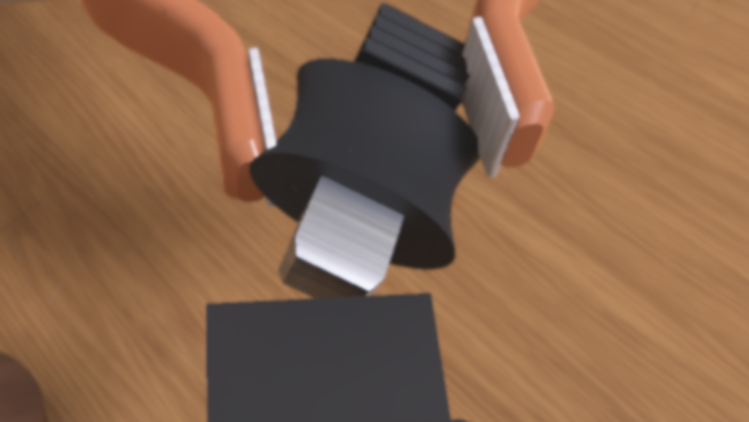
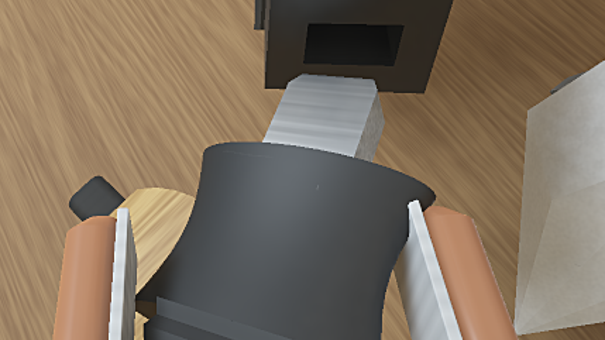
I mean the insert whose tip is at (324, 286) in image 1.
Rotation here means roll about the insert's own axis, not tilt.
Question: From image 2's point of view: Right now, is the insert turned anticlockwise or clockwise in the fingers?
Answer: Anticlockwise

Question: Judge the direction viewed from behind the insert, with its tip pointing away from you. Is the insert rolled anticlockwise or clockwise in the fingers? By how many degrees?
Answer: Anticlockwise, 21°

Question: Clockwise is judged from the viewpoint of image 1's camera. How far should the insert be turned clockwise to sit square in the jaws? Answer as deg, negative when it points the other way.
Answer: -21

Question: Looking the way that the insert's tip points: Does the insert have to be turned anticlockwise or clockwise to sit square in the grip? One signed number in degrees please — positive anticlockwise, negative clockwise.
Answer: -21
